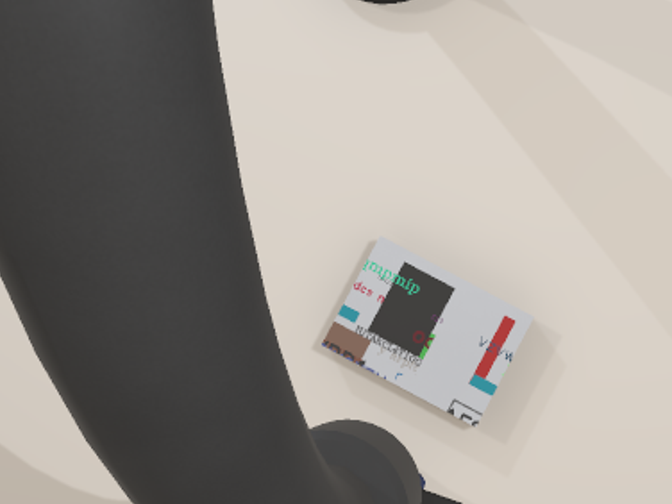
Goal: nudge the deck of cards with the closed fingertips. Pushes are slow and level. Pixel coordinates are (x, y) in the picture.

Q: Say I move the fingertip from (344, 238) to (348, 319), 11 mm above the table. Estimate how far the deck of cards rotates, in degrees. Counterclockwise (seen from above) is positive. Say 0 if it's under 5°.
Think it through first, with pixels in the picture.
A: In the picture, it goes mostly down.
The center of mass is at (428, 331).
The push's line passes left of the center of mass.
Pushing down, left of the center of mass, turns it counterclockwise.
Answer: 17
